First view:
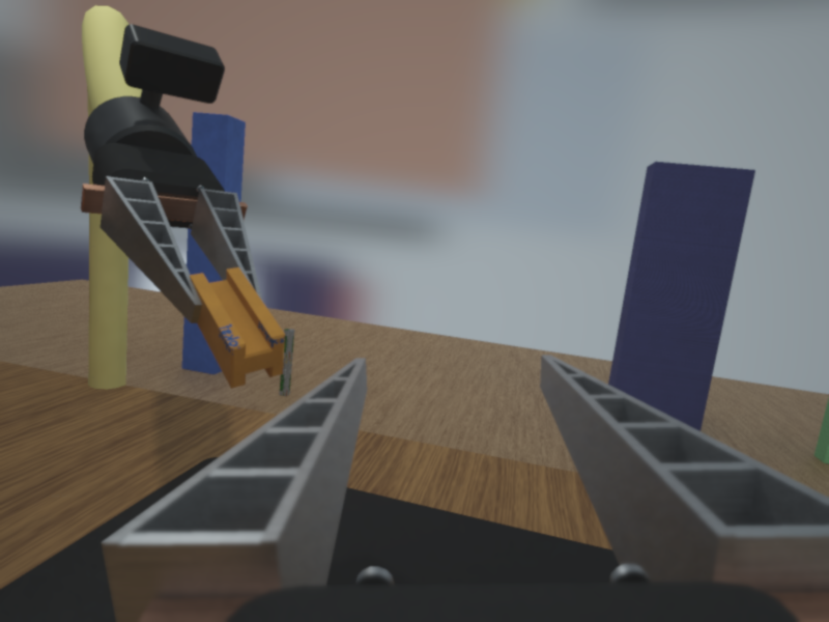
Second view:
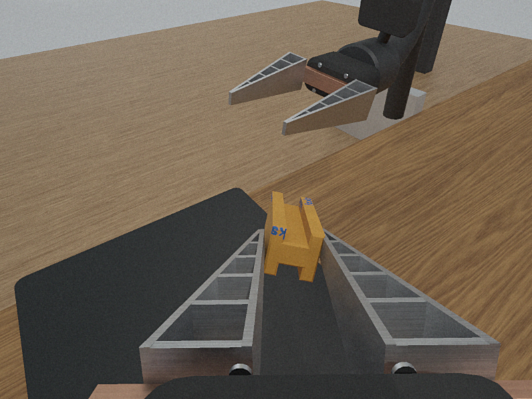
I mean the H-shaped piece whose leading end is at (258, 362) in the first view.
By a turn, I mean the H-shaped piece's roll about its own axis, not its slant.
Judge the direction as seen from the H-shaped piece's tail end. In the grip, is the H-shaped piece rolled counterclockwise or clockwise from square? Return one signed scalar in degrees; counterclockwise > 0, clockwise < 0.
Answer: -13

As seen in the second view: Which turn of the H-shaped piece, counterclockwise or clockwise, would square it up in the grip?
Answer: counterclockwise
